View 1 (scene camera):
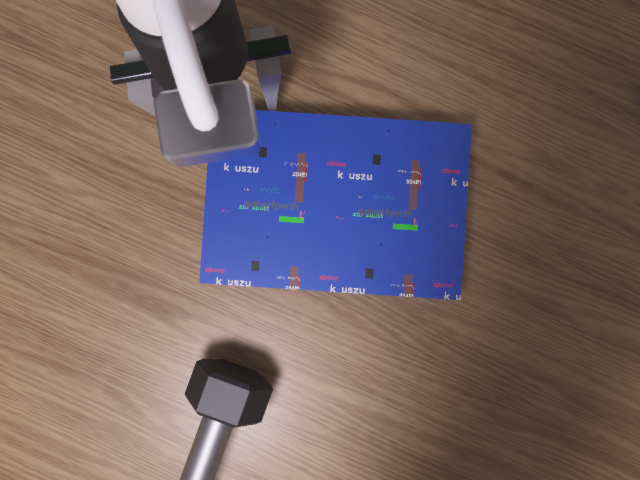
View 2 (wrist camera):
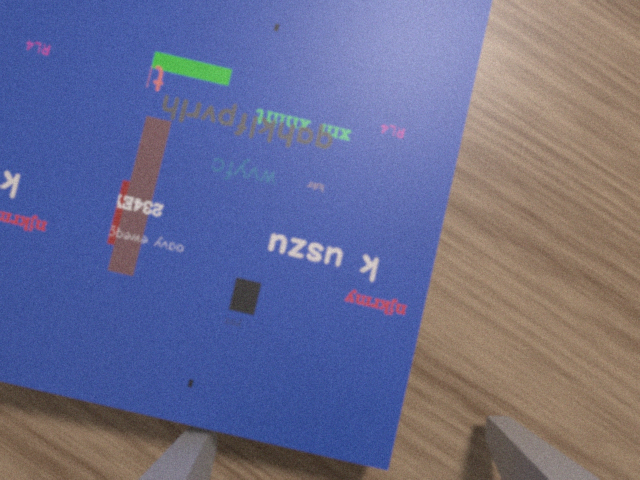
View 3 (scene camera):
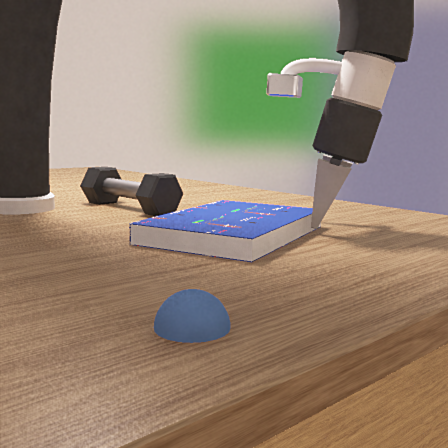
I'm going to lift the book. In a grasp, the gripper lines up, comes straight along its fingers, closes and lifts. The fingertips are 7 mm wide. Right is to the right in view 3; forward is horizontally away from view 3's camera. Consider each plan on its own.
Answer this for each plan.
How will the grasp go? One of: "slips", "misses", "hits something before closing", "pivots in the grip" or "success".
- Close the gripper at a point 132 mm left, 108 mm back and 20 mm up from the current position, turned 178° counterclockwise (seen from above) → misses
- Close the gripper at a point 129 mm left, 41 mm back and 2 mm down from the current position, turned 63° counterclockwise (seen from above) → hits something before closing
